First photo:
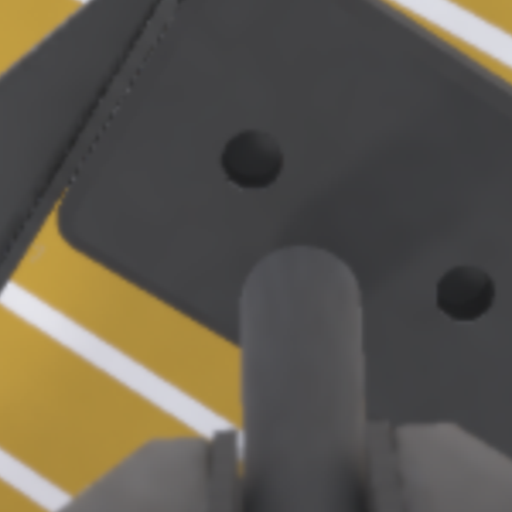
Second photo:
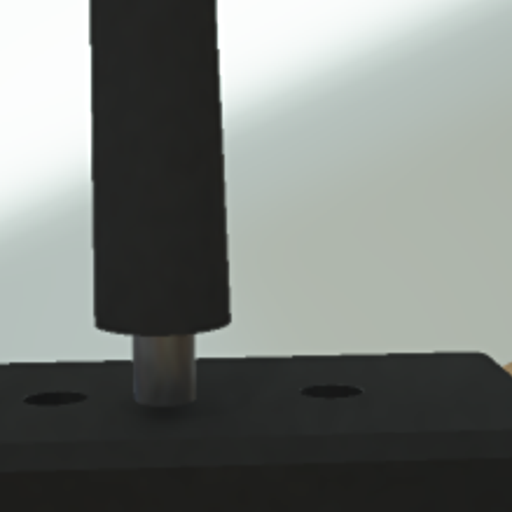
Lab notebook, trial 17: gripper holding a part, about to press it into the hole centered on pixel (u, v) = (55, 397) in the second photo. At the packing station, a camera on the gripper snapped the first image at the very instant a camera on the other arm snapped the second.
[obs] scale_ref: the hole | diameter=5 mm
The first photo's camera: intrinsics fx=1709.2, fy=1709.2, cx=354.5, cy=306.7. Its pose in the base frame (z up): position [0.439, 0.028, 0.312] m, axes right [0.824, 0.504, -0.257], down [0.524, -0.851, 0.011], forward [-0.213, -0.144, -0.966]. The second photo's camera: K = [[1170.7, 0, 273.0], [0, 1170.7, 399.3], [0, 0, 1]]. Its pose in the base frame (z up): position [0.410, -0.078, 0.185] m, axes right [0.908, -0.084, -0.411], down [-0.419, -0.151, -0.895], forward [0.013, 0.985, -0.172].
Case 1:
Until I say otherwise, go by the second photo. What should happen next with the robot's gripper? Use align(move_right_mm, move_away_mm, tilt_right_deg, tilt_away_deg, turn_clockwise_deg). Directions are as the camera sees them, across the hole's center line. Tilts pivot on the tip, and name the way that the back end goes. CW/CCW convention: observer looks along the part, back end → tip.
align(-8.1, 7.3, 0, 2, 0)
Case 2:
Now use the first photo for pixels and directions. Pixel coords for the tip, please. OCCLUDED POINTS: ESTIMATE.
(300, 282)
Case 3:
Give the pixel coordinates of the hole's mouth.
(252, 160)
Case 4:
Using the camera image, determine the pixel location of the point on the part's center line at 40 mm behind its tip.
(304, 474)
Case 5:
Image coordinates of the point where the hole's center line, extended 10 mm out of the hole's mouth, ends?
(250, 186)
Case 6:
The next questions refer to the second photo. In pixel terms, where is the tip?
(165, 399)
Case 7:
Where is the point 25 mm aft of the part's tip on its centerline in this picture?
(154, 38)
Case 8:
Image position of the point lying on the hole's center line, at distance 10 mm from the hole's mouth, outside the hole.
(47, 269)
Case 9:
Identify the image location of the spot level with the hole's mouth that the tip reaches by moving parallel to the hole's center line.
(165, 414)
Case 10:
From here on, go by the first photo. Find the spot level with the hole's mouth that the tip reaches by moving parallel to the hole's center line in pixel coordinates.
(300, 279)
